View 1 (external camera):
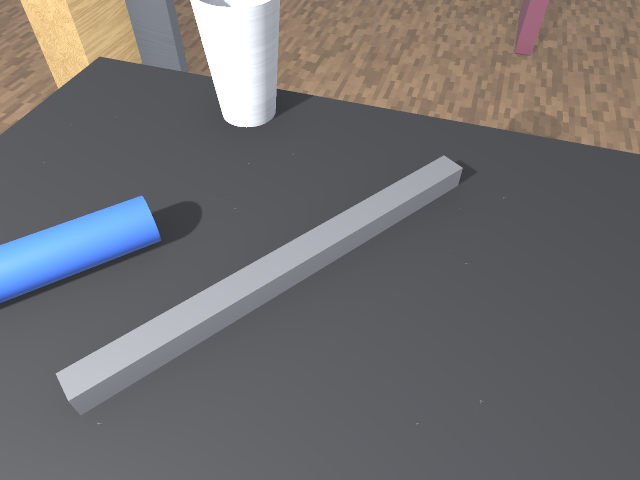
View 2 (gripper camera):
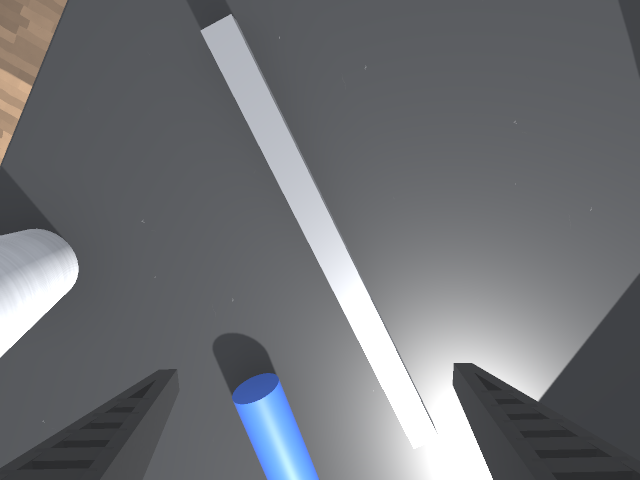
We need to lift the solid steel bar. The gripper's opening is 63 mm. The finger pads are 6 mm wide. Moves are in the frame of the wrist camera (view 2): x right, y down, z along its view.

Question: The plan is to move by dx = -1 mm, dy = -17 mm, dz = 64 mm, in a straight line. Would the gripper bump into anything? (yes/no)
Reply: no

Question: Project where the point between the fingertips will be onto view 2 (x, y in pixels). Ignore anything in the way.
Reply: [315, 279]

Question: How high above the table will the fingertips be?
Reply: 106 mm

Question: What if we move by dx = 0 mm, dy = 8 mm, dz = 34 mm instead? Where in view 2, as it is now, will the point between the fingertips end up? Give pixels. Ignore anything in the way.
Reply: [316, 371]

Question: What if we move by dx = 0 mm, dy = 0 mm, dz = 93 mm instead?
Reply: [317, 313]
